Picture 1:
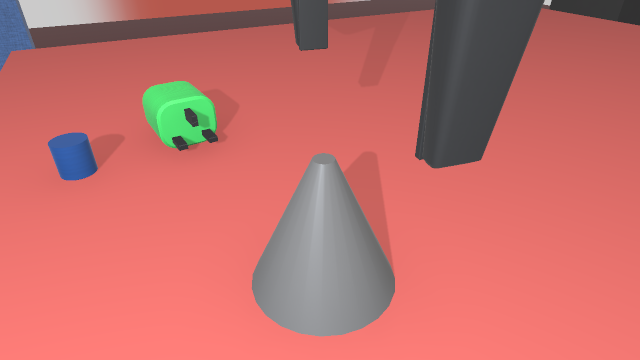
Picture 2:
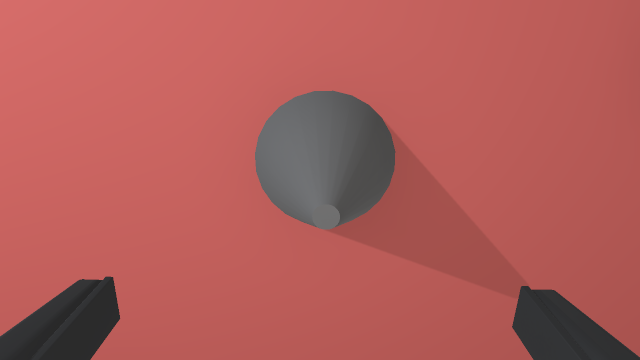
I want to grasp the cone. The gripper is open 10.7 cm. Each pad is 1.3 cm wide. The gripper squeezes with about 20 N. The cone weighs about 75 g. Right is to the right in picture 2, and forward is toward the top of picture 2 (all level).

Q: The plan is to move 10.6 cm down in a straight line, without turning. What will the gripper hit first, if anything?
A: The table
